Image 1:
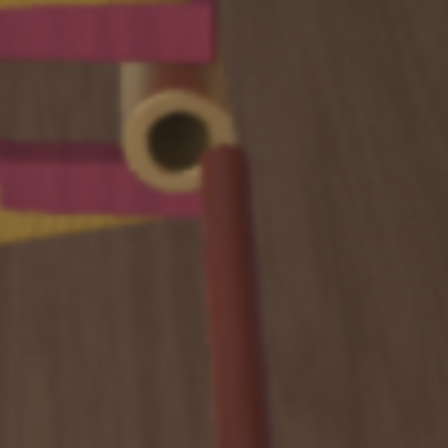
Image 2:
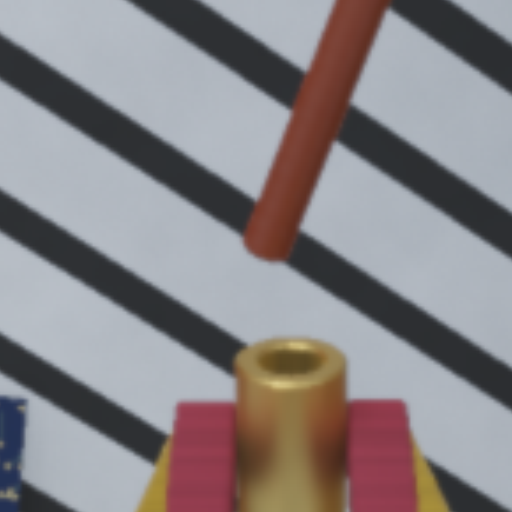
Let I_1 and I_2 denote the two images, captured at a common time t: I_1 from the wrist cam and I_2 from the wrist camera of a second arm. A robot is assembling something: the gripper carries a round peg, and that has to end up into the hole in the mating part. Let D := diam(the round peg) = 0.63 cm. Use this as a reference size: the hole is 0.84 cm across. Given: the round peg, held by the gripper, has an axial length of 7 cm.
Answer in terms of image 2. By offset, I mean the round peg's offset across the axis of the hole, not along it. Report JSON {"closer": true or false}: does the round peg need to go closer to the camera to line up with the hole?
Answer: {"closer": true}
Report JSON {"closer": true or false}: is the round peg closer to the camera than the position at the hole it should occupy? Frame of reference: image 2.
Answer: {"closer": false}
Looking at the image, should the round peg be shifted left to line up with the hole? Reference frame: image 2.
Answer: No
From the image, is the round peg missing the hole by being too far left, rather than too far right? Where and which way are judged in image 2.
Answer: Yes
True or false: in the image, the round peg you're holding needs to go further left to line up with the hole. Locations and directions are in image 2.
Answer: False
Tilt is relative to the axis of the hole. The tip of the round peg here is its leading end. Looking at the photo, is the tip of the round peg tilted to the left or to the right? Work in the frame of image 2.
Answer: To the left.
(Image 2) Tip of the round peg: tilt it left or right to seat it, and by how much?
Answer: Right by 21°
